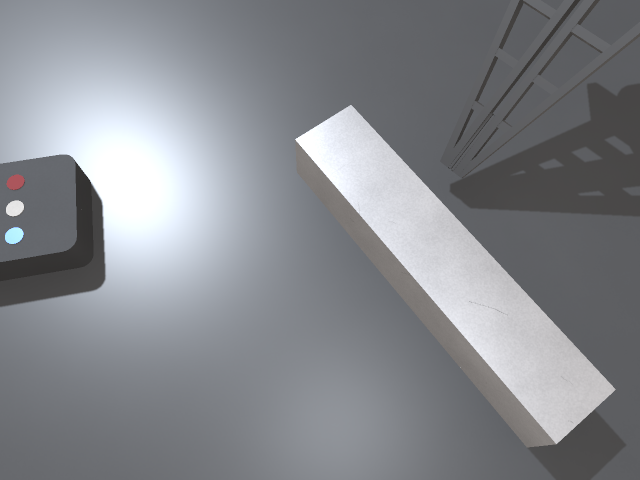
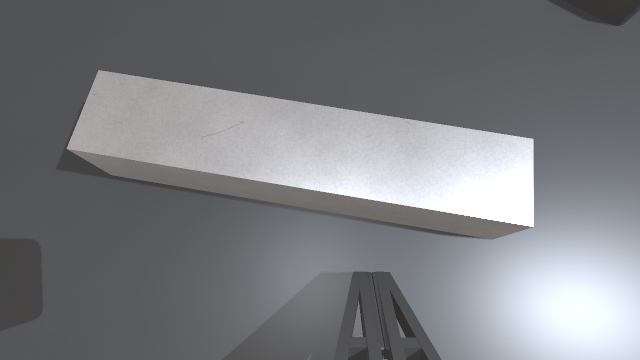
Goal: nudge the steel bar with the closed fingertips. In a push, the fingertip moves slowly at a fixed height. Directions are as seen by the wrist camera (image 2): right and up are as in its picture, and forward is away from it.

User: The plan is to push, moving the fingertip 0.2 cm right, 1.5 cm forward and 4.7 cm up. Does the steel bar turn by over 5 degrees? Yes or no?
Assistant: Yes
